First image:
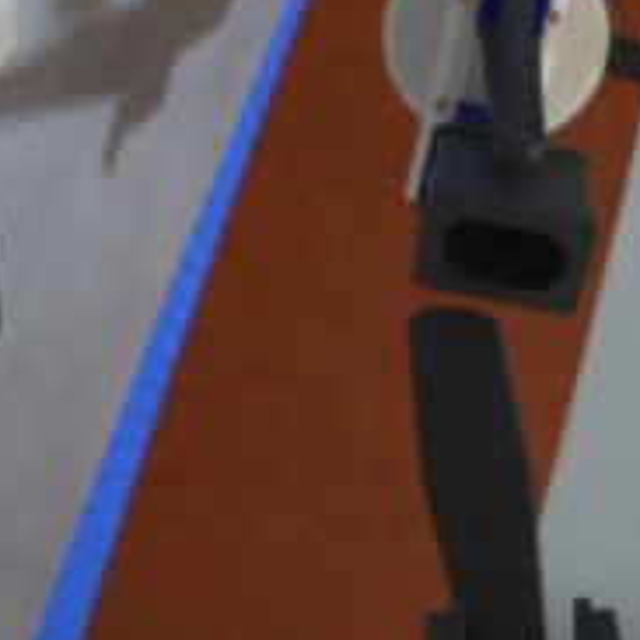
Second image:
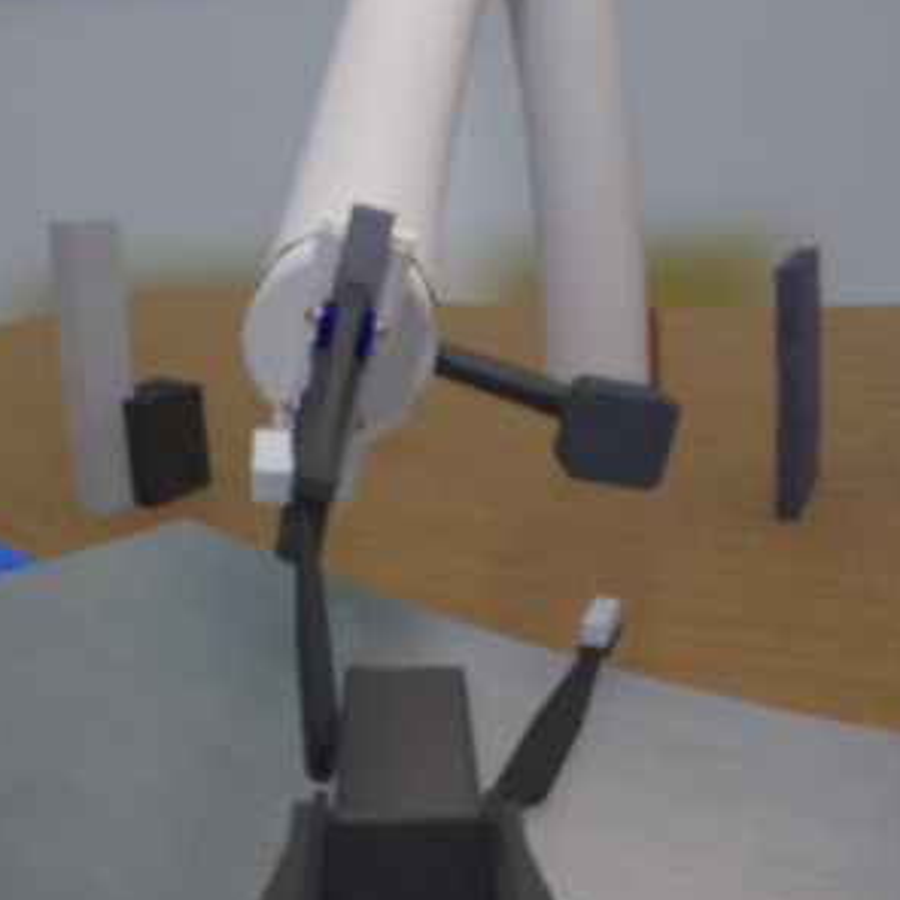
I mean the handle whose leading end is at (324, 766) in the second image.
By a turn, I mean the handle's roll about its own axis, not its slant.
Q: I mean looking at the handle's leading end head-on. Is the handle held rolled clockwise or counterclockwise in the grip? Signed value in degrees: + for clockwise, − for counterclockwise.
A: -9

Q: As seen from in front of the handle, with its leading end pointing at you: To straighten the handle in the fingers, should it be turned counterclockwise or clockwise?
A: clockwise

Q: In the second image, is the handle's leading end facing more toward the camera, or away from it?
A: toward
